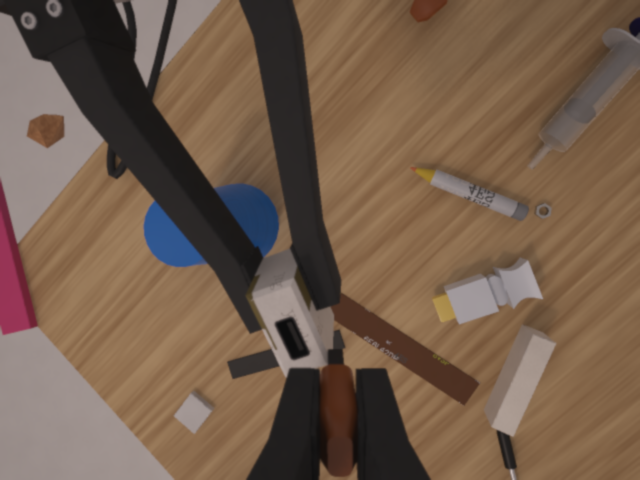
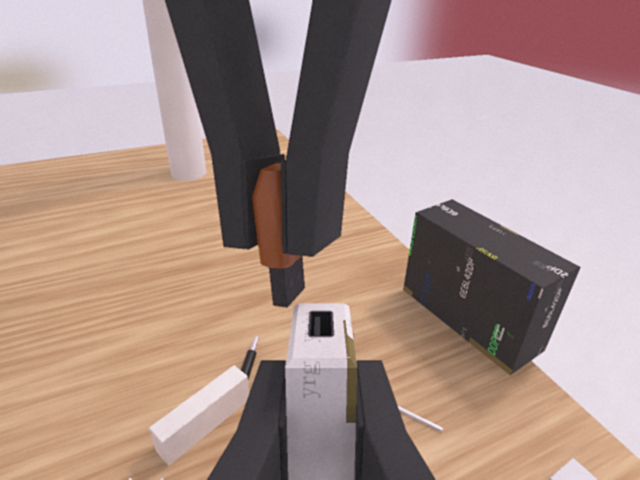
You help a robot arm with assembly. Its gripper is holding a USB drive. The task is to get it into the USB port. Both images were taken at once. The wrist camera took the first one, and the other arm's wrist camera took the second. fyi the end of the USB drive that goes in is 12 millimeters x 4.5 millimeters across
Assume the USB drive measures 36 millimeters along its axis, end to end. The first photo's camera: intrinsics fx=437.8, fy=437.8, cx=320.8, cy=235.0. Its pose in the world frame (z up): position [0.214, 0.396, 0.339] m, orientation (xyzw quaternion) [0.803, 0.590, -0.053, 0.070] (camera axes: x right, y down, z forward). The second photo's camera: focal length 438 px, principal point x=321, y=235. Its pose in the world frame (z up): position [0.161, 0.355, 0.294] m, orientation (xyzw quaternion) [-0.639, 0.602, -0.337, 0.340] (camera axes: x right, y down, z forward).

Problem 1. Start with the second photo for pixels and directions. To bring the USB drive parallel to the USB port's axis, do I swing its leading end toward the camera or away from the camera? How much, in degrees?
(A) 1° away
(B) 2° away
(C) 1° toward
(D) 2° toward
D
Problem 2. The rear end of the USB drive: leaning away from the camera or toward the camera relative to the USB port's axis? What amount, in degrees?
2° toward
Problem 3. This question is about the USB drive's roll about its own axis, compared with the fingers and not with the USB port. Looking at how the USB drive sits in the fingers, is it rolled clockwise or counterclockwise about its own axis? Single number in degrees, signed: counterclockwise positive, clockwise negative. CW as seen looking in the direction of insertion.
0
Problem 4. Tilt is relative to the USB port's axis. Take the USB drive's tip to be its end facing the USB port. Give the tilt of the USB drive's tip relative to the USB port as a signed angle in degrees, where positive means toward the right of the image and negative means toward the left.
+4°
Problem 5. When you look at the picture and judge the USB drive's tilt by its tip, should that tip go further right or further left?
The tip should go further left.
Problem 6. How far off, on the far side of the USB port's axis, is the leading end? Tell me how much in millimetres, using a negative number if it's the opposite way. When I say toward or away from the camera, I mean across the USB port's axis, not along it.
+12.8
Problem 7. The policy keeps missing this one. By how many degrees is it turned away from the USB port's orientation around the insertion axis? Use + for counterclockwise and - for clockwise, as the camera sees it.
-21°
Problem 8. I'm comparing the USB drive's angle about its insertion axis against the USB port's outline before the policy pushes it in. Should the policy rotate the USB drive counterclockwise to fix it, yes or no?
Yes.
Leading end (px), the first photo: x=335, y=367
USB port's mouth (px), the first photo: x=292, y=338
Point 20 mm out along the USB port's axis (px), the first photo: x=283, y=381
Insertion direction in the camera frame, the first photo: [0.04, -0.30, 0.95]
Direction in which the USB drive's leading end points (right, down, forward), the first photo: [0.00, -0.24, 0.97]
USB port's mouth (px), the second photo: x=321, y=323
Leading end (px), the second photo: x=289, y=297
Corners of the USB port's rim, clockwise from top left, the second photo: x=311, y=311, x=331, y=311, x=332, y=336, x=309, y=336
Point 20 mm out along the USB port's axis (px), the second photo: x=321, y=246
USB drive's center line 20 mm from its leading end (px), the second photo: x=283, y=227
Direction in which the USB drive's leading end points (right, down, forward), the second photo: [0.06, 0.94, 0.33]
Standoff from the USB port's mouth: 1.3 mm
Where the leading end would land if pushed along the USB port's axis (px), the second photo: x=289, y=301
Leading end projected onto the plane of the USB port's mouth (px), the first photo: x=335, y=364
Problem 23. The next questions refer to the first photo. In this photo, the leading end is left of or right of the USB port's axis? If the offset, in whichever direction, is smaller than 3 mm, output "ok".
Right
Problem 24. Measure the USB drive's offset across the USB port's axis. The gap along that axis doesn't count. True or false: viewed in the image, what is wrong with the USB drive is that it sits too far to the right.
True
